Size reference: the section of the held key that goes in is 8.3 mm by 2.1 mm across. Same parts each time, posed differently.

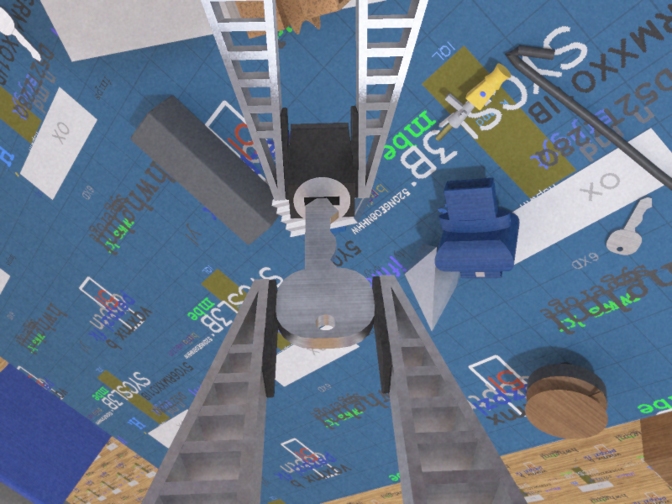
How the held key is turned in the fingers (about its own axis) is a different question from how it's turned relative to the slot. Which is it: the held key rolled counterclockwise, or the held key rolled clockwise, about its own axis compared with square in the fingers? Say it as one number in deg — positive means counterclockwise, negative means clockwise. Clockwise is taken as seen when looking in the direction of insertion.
0
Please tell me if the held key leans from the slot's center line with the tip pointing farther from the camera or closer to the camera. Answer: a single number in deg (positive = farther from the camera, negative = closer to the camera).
0
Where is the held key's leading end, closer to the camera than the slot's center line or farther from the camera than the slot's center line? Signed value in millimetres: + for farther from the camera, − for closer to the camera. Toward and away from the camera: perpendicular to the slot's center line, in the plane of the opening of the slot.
0
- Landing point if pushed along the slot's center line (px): (322, 201)
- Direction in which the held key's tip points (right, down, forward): [-0.04, -0.65, 0.76]

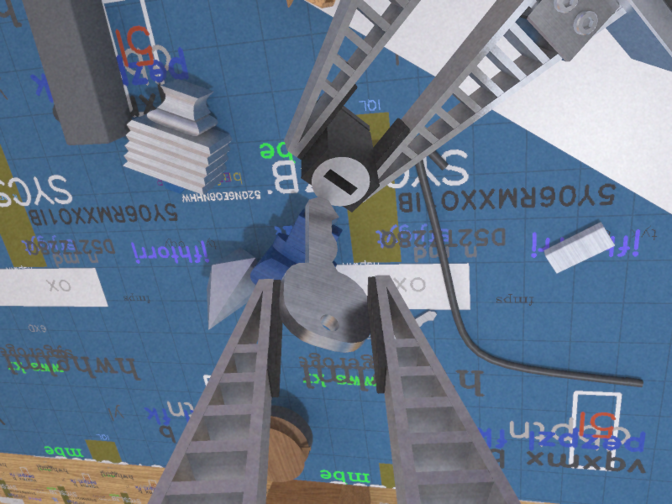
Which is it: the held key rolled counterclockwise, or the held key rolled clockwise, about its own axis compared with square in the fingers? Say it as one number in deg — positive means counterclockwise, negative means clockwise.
-27
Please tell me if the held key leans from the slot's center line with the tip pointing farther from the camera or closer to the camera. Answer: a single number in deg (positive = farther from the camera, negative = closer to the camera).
0
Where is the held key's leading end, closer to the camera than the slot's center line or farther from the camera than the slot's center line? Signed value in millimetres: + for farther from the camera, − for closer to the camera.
5
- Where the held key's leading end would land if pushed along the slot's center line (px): (322, 201)
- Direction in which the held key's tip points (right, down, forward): [-0.04, -0.65, 0.76]

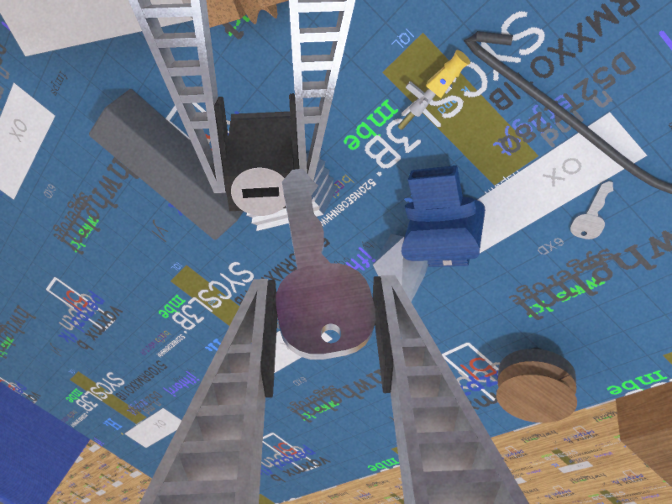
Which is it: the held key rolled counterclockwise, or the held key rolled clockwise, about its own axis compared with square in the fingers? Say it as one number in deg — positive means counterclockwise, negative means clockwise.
-2
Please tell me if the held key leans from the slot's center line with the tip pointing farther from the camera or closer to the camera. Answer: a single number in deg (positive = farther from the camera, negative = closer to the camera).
-18
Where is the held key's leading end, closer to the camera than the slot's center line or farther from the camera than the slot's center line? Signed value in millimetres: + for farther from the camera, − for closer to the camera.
-7
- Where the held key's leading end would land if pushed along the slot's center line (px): (297, 168)
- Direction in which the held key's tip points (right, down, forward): [-0.19, -0.85, 0.49]

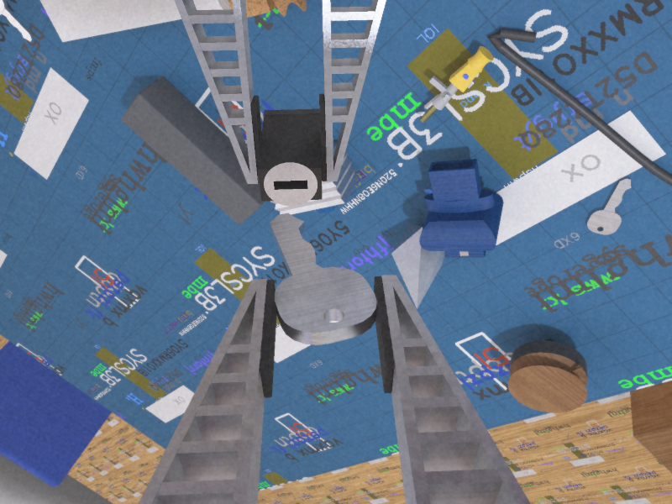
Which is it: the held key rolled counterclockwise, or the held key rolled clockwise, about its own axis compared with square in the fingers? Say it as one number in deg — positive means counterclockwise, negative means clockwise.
1
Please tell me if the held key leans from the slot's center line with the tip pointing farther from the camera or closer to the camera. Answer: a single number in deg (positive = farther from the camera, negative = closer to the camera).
10
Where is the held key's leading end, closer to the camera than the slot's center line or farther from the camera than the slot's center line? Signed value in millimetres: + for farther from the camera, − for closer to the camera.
2
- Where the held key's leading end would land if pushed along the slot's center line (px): (284, 189)
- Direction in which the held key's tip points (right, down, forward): [-0.31, -0.53, 0.79]

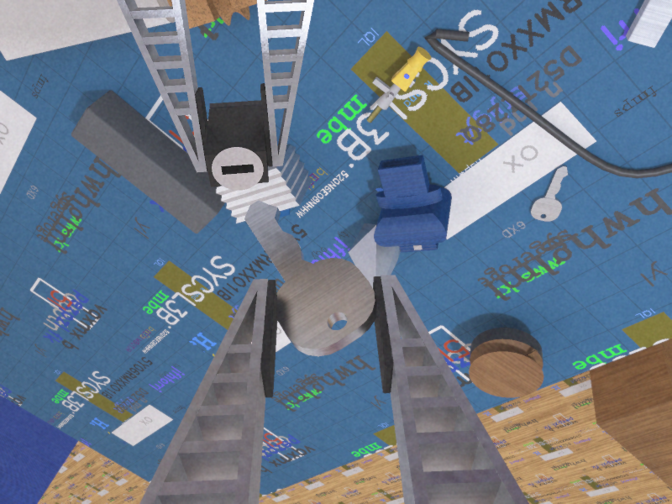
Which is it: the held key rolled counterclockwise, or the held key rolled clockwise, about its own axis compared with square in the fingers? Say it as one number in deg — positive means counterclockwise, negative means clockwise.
16
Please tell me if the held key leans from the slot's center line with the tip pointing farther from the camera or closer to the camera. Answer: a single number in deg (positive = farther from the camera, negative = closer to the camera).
0
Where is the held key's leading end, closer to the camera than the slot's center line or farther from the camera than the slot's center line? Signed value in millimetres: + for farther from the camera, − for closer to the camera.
-5
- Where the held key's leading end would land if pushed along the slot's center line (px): (254, 153)
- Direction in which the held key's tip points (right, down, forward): [-0.48, -0.61, 0.63]

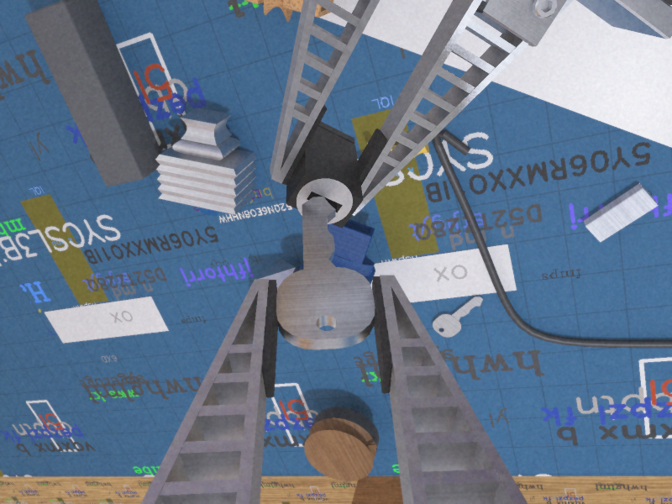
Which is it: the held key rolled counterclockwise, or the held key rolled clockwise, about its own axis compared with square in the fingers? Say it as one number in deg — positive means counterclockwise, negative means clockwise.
0
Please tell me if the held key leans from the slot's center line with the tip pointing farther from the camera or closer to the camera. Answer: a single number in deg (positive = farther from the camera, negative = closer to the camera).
-1
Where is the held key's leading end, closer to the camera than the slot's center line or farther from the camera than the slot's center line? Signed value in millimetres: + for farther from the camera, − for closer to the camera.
-1
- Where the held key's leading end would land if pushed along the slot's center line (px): (318, 198)
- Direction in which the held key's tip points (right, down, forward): [-0.06, -0.66, 0.75]

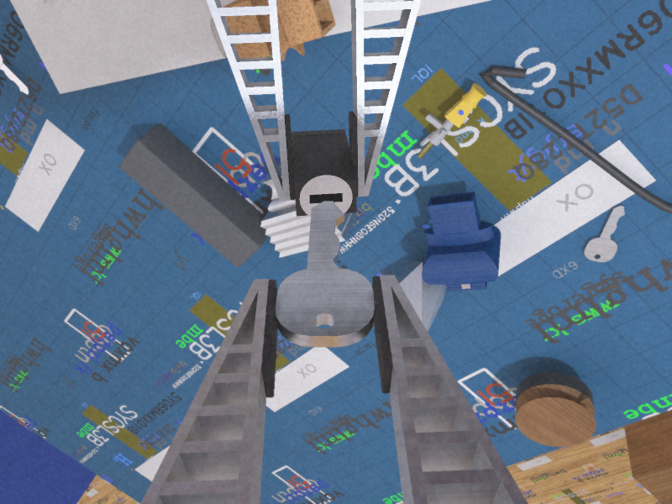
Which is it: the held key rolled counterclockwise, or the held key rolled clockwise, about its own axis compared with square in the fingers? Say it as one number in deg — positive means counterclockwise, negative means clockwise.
0
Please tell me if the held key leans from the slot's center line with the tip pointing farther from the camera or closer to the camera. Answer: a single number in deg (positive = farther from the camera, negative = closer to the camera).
-1
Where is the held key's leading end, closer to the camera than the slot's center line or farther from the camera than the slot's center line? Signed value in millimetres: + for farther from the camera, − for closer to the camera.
-4
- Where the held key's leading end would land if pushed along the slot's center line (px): (325, 186)
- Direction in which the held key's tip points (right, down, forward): [0.01, -0.63, 0.78]

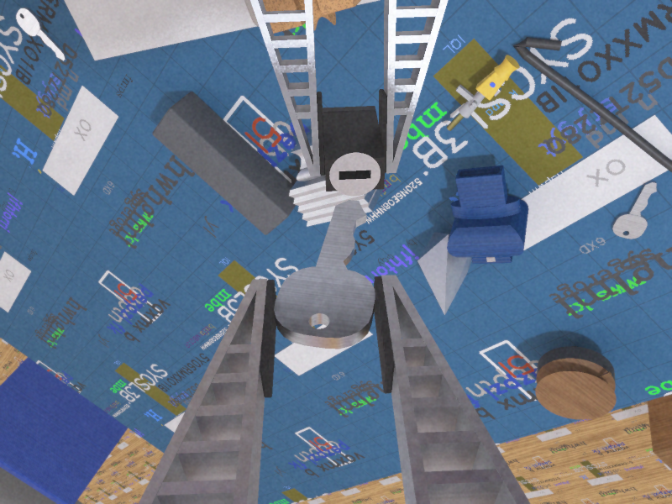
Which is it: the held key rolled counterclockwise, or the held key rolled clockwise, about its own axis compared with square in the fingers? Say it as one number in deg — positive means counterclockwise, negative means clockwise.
0
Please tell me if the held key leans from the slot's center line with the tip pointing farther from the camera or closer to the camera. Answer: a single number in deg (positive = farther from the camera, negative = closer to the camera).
2
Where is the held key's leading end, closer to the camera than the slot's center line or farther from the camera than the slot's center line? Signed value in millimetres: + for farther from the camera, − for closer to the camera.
-3
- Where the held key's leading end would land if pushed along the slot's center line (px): (350, 165)
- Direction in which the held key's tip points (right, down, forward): [0.18, -0.63, 0.75]
